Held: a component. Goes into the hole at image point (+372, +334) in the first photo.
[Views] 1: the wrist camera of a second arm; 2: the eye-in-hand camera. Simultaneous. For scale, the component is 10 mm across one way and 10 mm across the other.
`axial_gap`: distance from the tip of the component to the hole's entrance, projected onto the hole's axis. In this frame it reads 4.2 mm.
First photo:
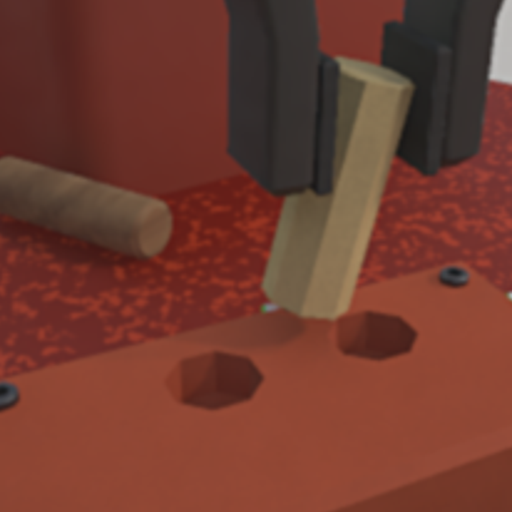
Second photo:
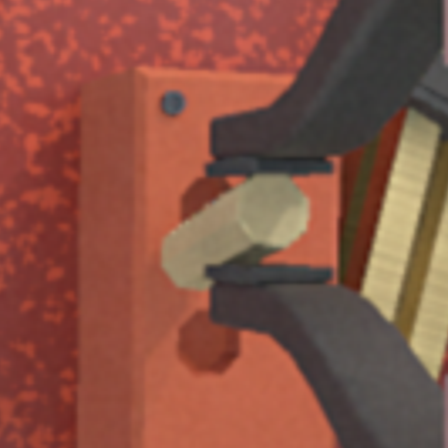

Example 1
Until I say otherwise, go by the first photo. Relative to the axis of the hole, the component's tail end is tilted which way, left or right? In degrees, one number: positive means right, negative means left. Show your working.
Leading end at [304, 300]
20 mm back along its center line: [347, 148]
If it were straight, that would be at [305, 149]
The difference has a component of 41.7 px right
At about 8.67 px/mm, that's 41.7 / 8.67 = 4.8 mm
Its tail end leans asin(4.8 / 20) = 14° that way, so its leading end points left
So: +14

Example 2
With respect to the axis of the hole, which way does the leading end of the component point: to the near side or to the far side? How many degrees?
8° to the near side
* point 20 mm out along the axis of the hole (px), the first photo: [378, 187]
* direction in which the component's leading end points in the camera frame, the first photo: [-0.25, 0.92, 0.29]
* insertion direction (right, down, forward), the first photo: [-0.01, 0.91, 0.42]
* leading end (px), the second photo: [192, 257]
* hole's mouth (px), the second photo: [211, 210]
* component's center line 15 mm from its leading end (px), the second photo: [230, 234]
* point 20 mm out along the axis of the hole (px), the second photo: [265, 213]
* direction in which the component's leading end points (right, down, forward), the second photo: [-0.38, 0.25, 0.89]
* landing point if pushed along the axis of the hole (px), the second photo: [182, 255]
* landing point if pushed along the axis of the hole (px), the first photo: [304, 329]
